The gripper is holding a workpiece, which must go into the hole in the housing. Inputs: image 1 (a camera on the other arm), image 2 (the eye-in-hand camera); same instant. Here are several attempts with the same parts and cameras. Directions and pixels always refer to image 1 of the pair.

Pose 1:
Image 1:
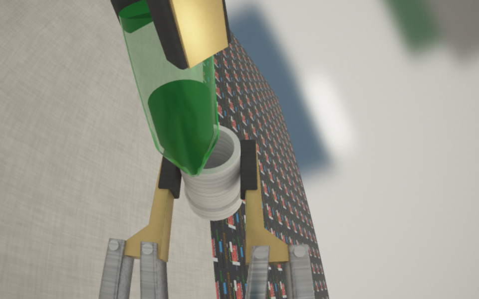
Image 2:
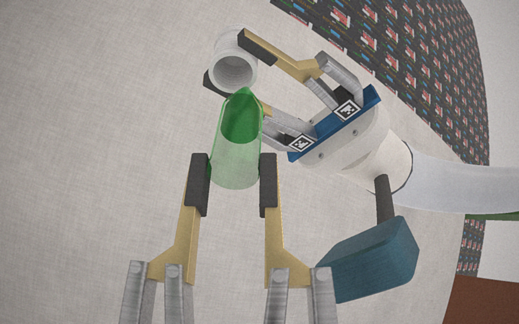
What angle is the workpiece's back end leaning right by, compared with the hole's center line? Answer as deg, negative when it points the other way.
1
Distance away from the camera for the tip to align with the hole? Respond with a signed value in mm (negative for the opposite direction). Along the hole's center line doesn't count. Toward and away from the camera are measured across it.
12
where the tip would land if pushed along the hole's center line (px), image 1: [194, 171]
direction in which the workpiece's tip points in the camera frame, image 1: [0.00, 0.68, 0.74]

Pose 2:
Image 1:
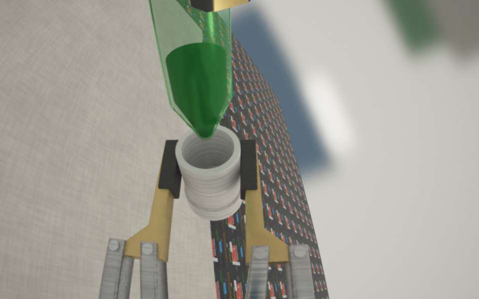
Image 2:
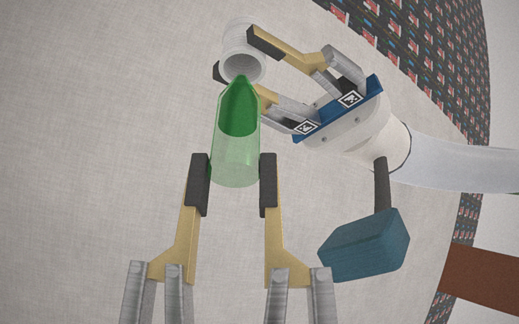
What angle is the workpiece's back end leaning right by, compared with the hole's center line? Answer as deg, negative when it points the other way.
0
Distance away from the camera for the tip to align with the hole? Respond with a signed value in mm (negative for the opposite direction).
0
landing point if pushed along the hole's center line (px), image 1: [207, 147]
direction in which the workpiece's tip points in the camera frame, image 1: [0.00, 0.65, 0.76]

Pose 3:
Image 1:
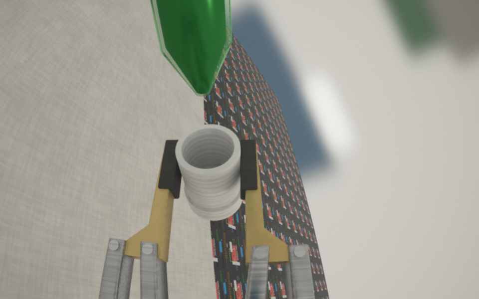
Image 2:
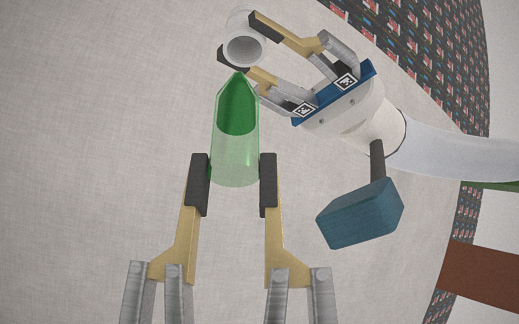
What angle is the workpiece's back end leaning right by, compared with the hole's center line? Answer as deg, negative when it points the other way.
-1
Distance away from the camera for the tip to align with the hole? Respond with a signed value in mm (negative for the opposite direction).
-3
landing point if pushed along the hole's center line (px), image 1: [209, 142]
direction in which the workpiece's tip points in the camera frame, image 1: [0.01, 0.61, 0.79]

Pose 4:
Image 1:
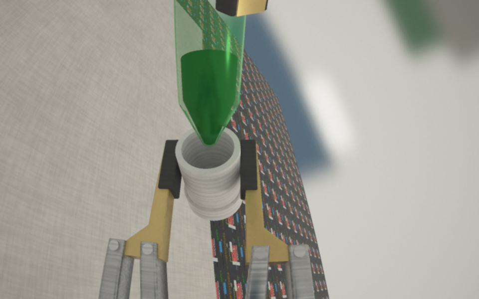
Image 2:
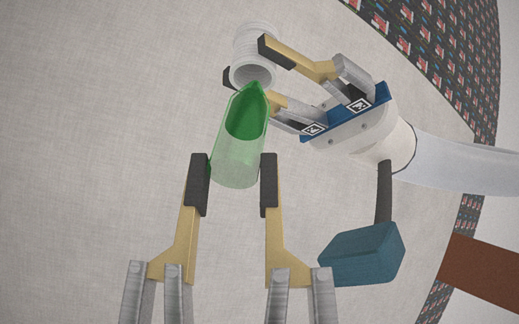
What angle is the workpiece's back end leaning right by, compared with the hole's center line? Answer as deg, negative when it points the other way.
5
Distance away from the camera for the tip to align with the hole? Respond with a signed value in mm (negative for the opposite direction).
2
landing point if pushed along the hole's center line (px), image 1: [210, 149]
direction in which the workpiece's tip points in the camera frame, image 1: [-0.06, 0.77, 0.64]

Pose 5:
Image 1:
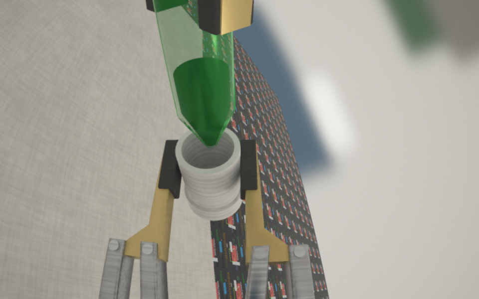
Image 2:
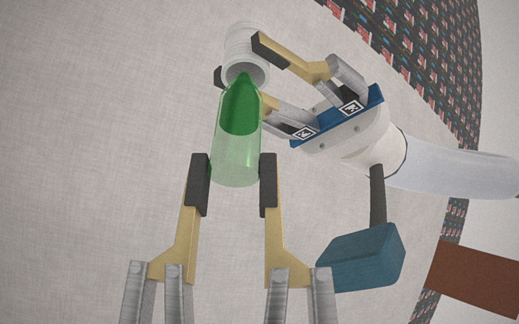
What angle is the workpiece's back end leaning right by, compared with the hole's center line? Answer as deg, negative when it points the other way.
-1
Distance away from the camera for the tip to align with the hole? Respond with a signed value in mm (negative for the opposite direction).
-2
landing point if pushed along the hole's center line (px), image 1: [211, 143]
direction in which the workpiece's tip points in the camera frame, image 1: [0.02, 0.66, 0.75]

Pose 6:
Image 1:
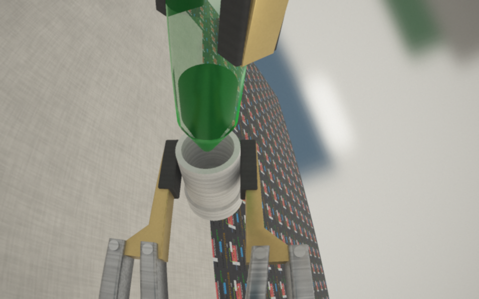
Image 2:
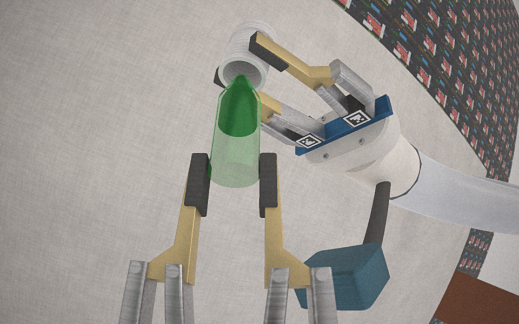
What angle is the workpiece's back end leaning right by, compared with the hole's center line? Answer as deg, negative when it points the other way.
5
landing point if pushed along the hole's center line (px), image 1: [207, 147]
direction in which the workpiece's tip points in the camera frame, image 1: [-0.11, 0.55, 0.83]
